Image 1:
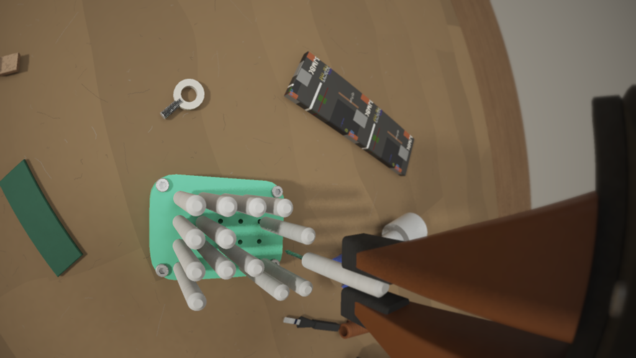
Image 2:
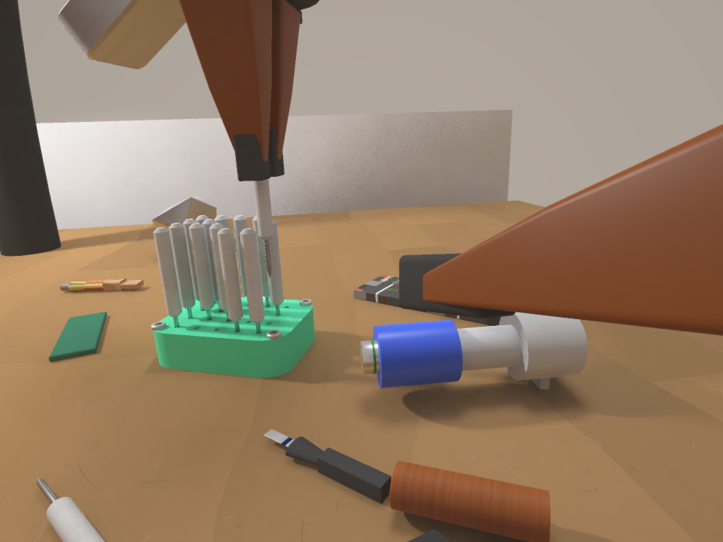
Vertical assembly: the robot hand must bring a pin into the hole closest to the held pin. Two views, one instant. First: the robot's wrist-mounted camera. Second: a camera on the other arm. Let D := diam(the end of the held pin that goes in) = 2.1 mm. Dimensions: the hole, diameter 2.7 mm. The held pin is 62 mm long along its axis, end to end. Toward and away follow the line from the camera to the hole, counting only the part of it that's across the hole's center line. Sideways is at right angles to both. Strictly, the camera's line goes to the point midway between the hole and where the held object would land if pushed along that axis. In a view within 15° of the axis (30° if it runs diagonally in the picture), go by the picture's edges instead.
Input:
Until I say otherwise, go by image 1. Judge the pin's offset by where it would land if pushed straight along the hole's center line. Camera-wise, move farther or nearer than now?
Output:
Nearer
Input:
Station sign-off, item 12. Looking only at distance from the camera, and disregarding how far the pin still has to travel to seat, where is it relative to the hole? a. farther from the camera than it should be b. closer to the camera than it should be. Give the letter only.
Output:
a
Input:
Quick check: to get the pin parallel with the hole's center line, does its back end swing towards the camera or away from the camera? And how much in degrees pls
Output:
0.3° away
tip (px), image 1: (285, 250)
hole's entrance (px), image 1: (259, 241)
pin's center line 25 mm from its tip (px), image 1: (314, 262)
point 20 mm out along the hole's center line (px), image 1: (275, 249)
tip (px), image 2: (270, 277)
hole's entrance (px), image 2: (269, 323)
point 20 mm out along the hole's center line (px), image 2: (265, 284)
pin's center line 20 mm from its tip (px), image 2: (266, 236)
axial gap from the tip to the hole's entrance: 23.7 mm
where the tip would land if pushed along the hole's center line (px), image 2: (274, 323)
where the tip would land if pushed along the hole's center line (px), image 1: (264, 241)
